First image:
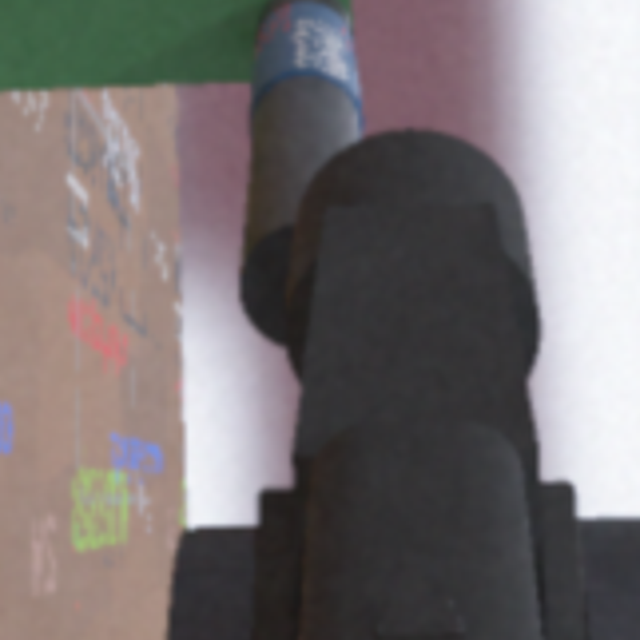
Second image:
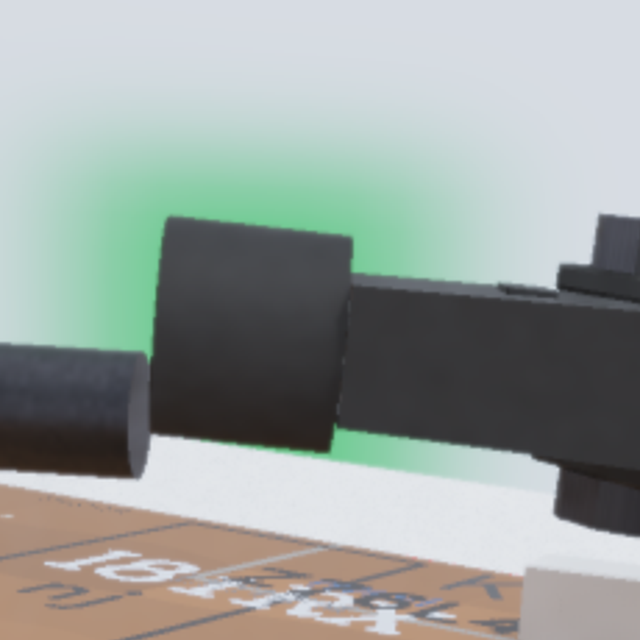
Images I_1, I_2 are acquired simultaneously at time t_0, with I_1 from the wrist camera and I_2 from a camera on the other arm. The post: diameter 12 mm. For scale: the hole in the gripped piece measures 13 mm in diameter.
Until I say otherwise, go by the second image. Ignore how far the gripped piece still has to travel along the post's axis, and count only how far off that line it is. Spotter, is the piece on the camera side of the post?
Yes

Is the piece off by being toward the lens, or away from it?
Toward the lens, 6.4 mm.

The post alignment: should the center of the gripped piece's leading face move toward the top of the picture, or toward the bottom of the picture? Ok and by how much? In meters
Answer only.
0.0082 m down

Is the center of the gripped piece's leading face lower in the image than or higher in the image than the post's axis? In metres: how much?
0.0082 m higher

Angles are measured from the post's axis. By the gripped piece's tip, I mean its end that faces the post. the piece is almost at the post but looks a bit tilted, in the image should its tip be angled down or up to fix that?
its tip should be angled down.

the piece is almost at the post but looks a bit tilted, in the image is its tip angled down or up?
its tip is angled up.

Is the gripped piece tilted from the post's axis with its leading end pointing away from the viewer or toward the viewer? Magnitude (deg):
8.2 degrees toward

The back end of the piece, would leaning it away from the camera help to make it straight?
No
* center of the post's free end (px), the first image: (308, 288)
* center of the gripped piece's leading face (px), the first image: (410, 232)
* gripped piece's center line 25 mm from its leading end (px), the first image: (414, 395)
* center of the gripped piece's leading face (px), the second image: (158, 326)
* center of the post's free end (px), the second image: (140, 416)
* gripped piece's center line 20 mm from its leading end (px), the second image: (375, 350)
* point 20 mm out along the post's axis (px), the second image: (348, 430)
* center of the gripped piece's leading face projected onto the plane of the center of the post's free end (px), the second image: (130, 325)
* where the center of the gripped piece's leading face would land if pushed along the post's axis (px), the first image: (408, 222)
